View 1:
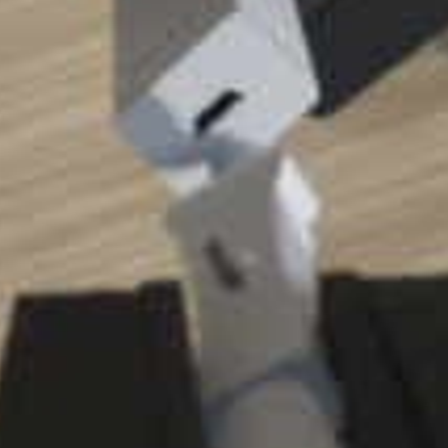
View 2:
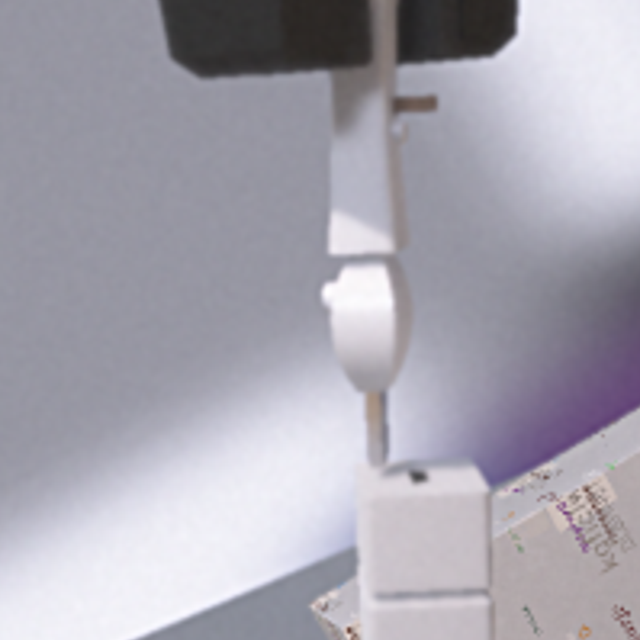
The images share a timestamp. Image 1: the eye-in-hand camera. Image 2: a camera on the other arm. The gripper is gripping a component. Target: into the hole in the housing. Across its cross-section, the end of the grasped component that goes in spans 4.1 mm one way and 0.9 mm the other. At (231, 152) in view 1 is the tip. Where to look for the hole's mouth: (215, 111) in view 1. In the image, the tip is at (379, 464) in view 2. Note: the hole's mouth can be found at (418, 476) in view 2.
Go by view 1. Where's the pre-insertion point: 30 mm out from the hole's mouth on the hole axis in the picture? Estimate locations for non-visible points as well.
(241, 306)

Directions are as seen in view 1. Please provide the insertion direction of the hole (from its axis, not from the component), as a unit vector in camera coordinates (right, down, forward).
[0.05, -0.18, 0.98]

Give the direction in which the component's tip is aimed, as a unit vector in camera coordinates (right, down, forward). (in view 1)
[0.05, -0.18, 0.98]

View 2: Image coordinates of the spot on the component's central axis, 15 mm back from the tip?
(370, 245)

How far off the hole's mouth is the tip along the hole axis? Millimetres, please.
1 mm

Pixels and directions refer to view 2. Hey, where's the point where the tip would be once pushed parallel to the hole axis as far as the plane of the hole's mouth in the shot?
(380, 475)

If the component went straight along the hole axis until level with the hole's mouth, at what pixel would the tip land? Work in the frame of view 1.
(230, 148)

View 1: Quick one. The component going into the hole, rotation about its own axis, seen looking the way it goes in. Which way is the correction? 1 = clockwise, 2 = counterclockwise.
2

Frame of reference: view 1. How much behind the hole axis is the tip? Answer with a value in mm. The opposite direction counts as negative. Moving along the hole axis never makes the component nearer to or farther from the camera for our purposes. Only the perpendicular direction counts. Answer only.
3

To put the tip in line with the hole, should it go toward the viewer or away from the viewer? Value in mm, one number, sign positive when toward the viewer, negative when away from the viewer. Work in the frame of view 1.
3

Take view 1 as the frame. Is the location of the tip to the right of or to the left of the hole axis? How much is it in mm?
1 mm right

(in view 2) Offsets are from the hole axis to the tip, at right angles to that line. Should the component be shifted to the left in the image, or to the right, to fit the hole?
It should be shifted to the right.

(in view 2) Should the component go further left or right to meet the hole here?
right
